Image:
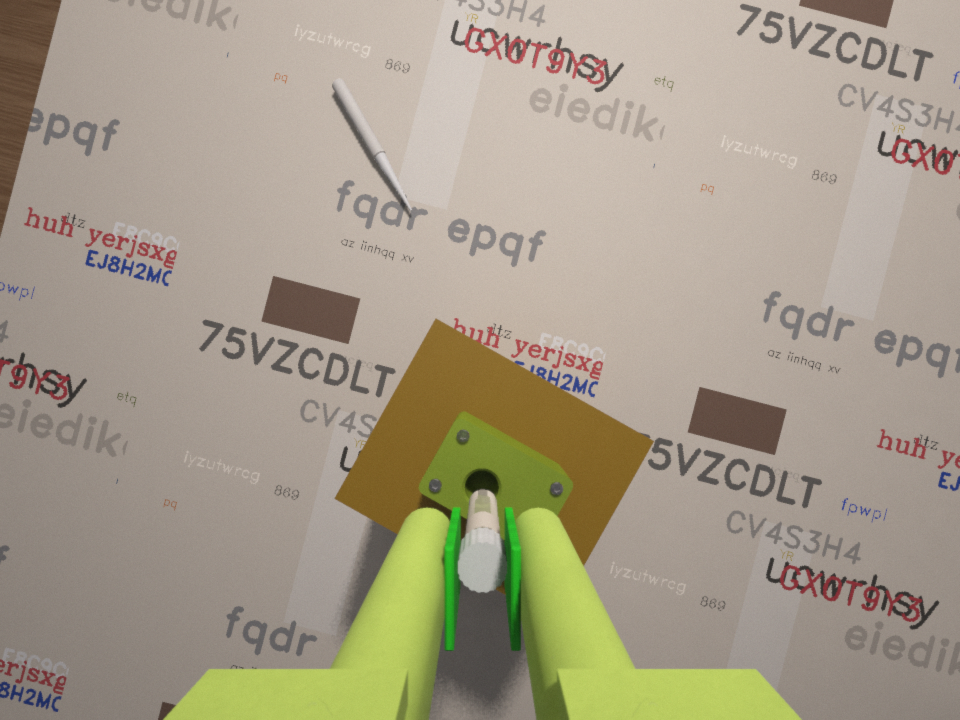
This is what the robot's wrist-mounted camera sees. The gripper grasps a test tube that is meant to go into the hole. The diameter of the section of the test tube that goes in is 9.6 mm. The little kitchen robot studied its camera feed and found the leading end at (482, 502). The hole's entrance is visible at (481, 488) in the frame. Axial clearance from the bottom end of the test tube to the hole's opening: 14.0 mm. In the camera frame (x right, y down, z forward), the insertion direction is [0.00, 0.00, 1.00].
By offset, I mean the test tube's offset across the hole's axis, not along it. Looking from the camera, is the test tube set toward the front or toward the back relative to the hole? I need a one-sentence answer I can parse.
It is set toward the back.
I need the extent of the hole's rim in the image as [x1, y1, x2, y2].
[464, 471, 498, 505]
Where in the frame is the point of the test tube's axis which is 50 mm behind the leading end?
(482, 567)
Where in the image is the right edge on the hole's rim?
(498, 488)
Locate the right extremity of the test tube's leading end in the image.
(495, 502)
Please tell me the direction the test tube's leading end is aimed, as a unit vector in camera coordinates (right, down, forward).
[0.00, 0.00, 1.00]
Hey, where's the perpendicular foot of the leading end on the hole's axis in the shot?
(481, 499)
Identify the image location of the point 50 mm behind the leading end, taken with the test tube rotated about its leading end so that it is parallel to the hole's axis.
(482, 566)
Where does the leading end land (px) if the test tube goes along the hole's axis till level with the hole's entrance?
(482, 491)
